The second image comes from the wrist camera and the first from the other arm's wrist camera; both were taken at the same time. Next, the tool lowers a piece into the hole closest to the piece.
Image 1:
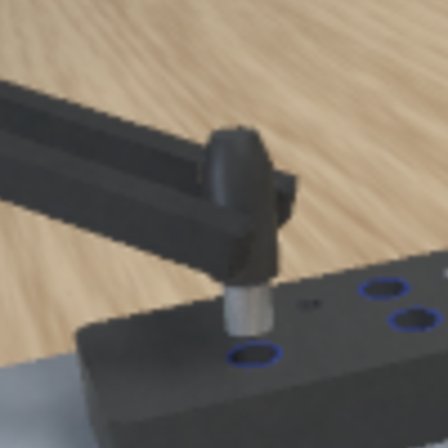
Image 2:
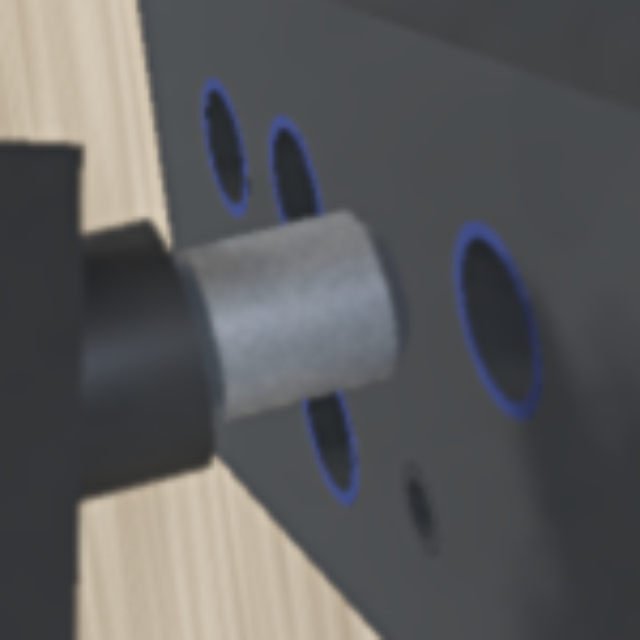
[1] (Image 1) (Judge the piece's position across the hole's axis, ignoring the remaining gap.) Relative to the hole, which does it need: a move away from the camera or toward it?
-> away
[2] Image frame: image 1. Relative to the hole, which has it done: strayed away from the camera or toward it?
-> toward
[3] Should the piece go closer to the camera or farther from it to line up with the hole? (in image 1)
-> Farther
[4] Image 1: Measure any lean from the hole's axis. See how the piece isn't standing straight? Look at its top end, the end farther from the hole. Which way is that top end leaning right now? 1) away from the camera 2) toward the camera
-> 1
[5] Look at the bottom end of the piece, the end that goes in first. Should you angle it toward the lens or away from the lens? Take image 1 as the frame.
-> away
